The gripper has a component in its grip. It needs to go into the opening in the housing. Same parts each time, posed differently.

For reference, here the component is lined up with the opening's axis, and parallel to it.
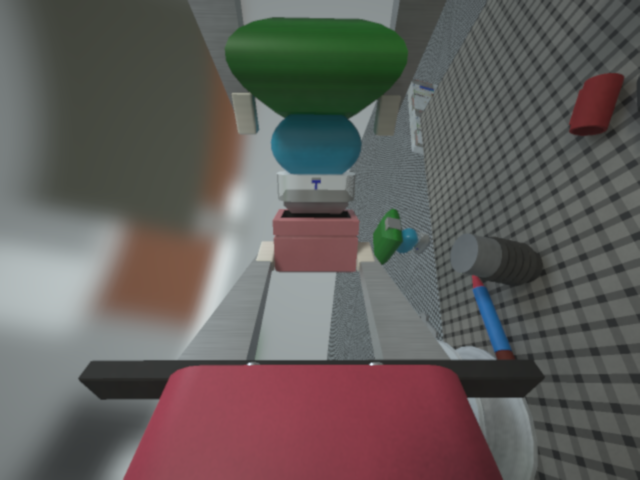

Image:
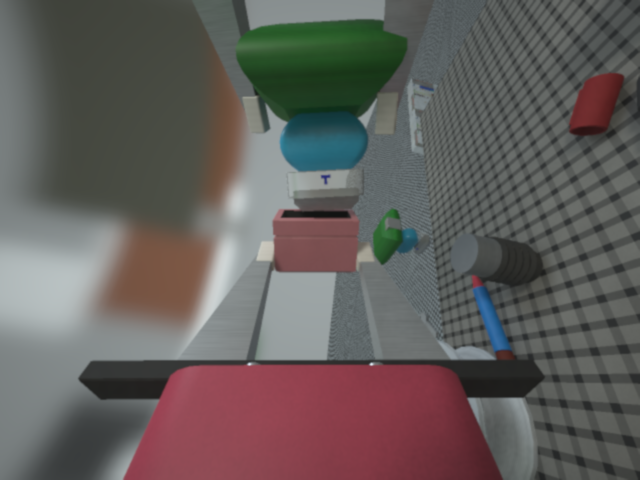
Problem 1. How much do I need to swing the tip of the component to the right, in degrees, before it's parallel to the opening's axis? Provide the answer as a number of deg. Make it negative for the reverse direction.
-3
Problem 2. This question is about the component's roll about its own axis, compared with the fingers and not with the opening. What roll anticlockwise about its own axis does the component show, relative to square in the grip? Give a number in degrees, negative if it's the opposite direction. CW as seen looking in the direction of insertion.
+17
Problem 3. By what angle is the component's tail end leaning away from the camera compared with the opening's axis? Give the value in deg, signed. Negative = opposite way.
+7
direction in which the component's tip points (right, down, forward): [0.05, 0.97, 0.24]

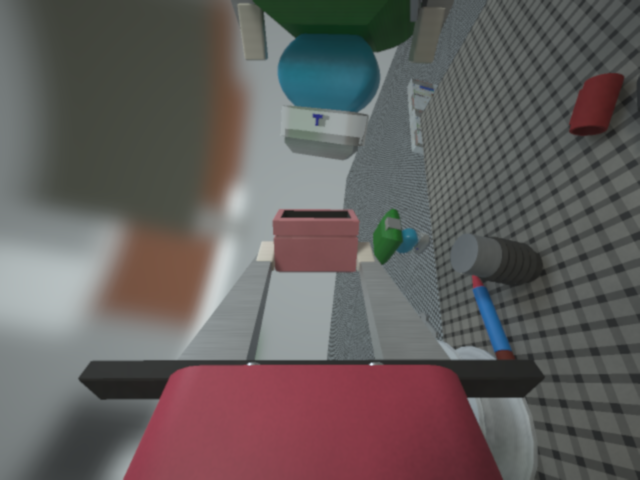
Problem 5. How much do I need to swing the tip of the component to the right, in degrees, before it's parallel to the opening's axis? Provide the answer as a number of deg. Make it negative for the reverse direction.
+6
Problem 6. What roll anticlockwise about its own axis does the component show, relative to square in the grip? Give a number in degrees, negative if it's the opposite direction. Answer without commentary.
-19
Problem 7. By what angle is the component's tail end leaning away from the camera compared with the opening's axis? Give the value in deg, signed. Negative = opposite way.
-3
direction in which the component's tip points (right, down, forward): [-0.11, 0.91, 0.41]

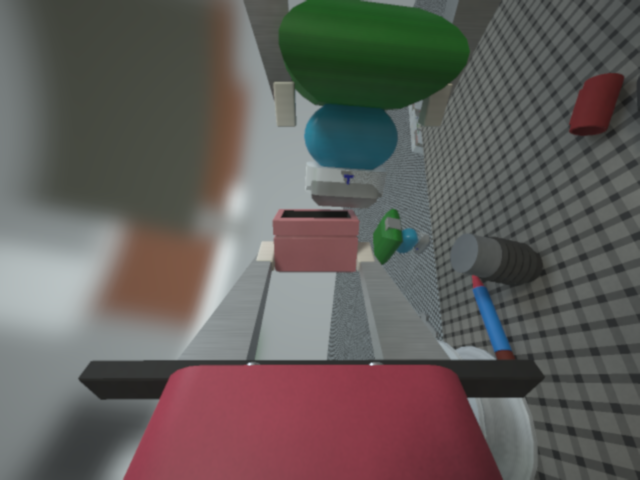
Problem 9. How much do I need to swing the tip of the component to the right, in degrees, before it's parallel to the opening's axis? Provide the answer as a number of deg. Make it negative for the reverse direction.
+4
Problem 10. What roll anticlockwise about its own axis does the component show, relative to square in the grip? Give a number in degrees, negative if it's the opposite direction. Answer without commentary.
0
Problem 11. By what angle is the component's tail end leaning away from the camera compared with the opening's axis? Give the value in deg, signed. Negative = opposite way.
-5
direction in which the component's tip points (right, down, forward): [-0.08, 0.90, 0.43]

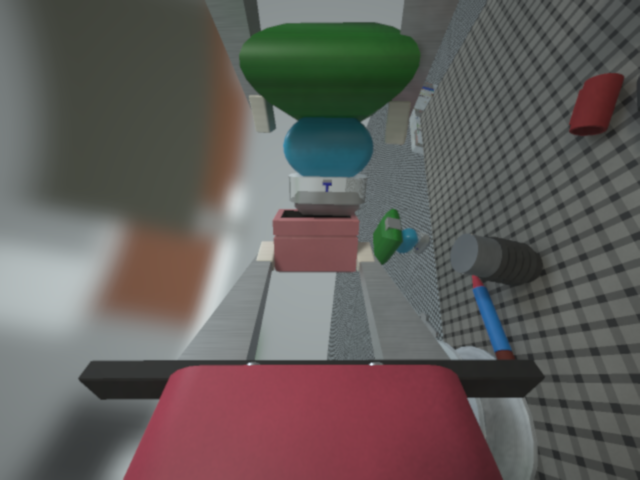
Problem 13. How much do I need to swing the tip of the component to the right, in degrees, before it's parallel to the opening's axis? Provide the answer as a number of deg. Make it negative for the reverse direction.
0
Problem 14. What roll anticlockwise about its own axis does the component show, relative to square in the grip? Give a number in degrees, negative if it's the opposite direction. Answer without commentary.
+17
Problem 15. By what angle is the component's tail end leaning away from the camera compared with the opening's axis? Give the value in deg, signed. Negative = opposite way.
0
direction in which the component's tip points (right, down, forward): [-0.01, 0.93, 0.36]

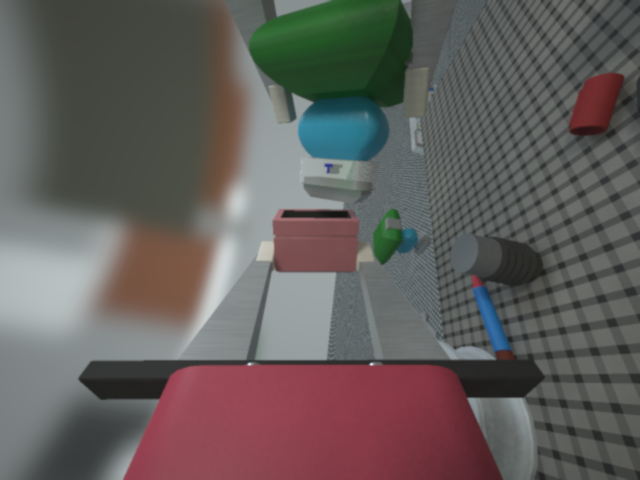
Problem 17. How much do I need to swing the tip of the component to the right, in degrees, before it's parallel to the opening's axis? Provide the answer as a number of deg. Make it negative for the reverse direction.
+3
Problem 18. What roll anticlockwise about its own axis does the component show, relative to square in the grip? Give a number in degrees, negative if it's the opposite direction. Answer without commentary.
-7
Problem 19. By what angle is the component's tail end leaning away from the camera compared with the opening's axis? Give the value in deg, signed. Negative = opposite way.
+4
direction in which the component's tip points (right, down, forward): [-0.07, 0.95, 0.29]

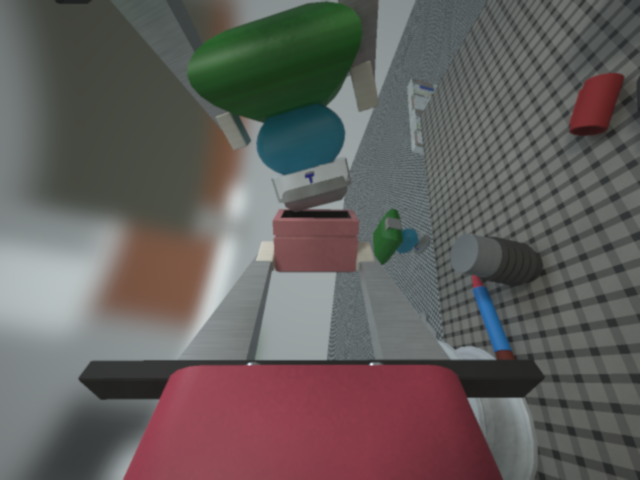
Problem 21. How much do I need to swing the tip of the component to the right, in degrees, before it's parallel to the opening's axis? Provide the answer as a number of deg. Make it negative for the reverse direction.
-15
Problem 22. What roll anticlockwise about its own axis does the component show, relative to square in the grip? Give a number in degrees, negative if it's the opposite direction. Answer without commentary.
+15
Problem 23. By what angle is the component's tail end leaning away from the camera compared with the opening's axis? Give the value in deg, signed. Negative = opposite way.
-1
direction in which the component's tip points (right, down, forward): [0.25, 0.90, 0.36]

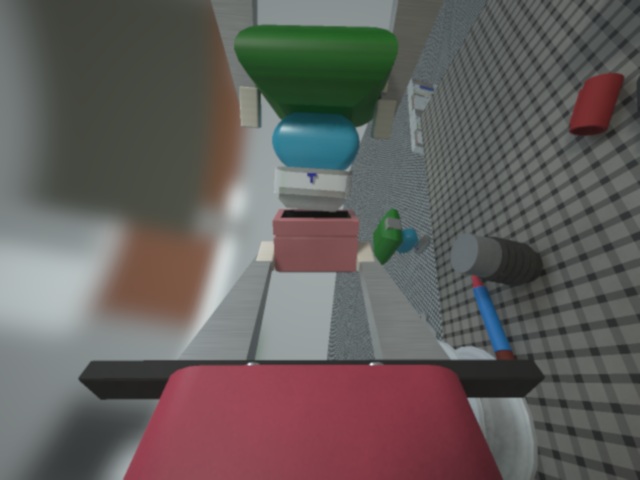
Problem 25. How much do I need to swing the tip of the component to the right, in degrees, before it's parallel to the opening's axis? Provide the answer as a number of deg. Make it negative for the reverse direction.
+4
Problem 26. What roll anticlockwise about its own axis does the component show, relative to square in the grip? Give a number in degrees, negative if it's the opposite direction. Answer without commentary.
-6
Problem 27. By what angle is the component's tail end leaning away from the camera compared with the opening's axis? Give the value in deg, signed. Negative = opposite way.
+13
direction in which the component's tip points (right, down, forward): [-0.08, 0.99, 0.14]
